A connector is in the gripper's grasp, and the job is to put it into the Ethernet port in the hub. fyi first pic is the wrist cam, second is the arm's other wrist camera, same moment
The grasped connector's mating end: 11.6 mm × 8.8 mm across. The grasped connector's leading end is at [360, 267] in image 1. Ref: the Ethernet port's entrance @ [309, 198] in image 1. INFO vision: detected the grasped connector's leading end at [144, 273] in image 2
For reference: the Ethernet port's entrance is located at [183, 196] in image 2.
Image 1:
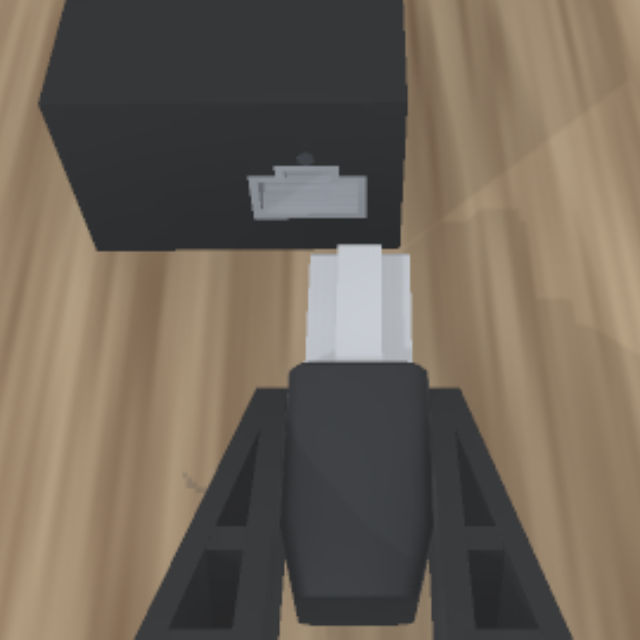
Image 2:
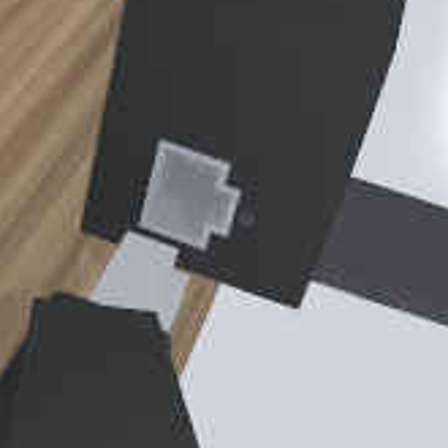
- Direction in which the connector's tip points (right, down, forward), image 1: [-0.01, -0.75, 0.66]
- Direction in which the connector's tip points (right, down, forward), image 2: [0.34, -0.39, 0.86]
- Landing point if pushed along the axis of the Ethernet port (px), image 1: [359, 201]
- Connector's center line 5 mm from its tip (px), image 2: [131, 297]
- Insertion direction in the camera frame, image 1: [-0.02, -0.76, 0.65]

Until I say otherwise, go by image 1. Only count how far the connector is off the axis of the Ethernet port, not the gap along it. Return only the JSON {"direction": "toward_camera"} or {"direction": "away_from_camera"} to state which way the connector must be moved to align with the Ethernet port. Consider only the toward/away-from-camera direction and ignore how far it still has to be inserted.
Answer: {"direction": "toward_camera"}

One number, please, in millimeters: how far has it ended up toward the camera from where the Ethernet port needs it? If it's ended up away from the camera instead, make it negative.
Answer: -0.7 mm
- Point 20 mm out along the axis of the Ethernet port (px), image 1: [303, 349]
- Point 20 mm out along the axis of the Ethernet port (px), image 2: [132, 293]
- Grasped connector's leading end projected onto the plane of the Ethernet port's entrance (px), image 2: [166, 230]

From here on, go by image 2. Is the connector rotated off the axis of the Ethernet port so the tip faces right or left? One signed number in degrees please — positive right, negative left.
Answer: 0

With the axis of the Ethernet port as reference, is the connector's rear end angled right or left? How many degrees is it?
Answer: 0°
